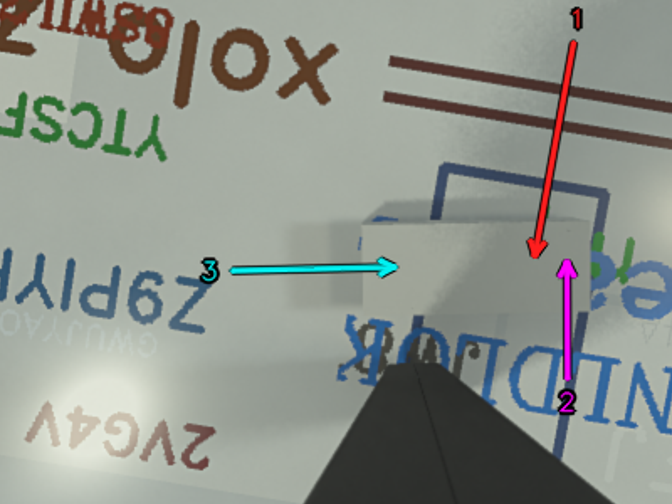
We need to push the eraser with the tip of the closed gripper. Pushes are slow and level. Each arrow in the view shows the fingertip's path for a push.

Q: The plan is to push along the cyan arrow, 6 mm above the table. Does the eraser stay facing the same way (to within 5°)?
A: Yes.
